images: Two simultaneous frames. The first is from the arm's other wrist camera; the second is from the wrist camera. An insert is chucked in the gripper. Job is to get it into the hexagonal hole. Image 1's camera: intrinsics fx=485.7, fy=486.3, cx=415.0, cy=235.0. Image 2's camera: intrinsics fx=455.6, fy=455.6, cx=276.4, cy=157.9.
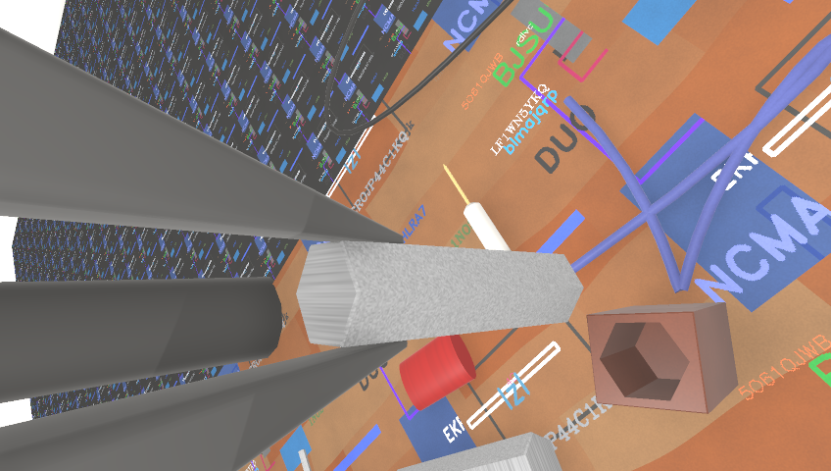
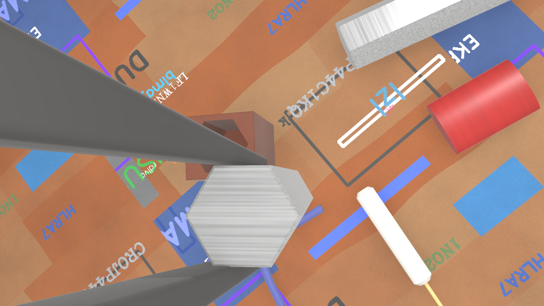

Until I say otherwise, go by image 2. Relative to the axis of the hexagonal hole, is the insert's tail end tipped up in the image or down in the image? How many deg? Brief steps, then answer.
Leading end at [282, 197]
50 mm back along its center line: [268, 204]
If it were straight, that would be at [256, 200]
The difference has a component of 4.1 px down in the image
At about 2.85 px/mm, that's 4.1 / 2.85 = 1.4 mm
Its tail end leans asin(1.4 / 50) = 2° that way, so its leading end points up in the image
Answer: 2° down

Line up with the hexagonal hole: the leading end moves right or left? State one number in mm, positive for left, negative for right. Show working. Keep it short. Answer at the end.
Leading end at [282, 197], hexagonal hole at [219, 145]
Gap along the axis ≈ 1.3 mm
Pushed straight in, it lands at [282, 197]
Its miss has a component of 63.9 px right
Scale that way ≈ 2.06 px/mm
Offset = 63.9 / 2.06 = 31.0 mm
Answer: 31.0

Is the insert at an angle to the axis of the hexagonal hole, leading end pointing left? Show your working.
Leading end at [282, 197]
50 mm back along its center line: [268, 204]
If it were straight, that would be at [256, 200]
The difference has a component of 11.3 px right
At about 2.77 px/mm, that's 11.3 / 2.77 = 4.1 mm
Its tail end leans asin(4.1 / 50) = 5° that way, so its leading end points left
Answer: yes

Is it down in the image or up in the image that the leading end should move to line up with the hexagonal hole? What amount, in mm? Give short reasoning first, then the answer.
Leading end at [282, 197], hexagonal hole at [219, 145]
Gap along the axis ≈ 1.3 mm
Pushed straight in, it lands at [282, 197]
Its miss has a component of 52.3 px down in the image
Scale that way ≈ 2.12 px/mm
Offset = 52.3 / 2.12 = 24.7 mm
Answer: 24.7 mm up

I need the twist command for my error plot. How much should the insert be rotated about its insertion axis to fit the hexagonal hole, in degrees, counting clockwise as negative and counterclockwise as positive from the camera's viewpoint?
3°

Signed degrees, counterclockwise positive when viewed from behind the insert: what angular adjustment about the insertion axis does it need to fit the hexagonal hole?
+3
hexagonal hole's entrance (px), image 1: [641, 360]
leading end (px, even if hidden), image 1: [549, 288]
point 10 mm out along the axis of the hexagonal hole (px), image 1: [631, 365]
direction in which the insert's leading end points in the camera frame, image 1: [0.74, 0.06, 0.67]
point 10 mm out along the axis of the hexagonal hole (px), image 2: [212, 143]
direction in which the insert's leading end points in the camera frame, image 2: [0.11, 0.04, 0.99]
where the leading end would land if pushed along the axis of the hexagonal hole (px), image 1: [551, 288]

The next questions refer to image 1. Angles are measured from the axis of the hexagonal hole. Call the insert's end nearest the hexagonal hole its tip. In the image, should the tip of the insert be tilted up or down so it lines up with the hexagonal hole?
up
